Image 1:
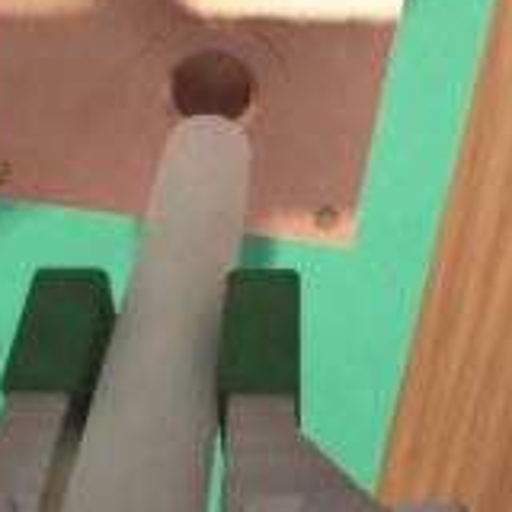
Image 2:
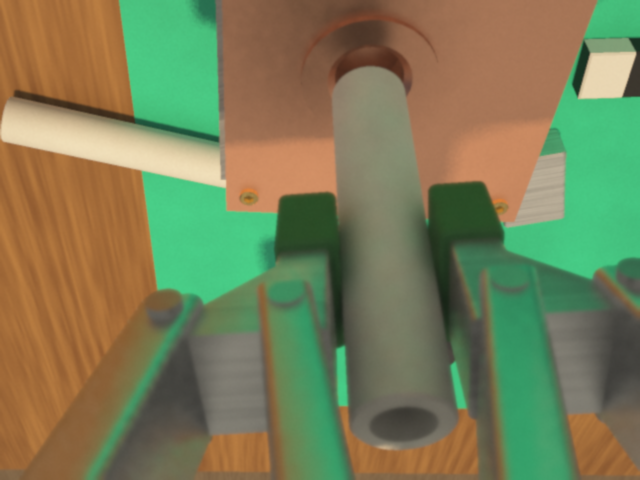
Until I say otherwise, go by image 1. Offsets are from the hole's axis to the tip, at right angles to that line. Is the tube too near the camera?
No
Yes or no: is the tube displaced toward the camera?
No
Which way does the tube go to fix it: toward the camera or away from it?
Toward the camera, 4 mm.
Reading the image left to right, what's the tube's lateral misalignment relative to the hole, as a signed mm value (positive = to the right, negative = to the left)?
+2 mm
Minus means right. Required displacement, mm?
2 mm
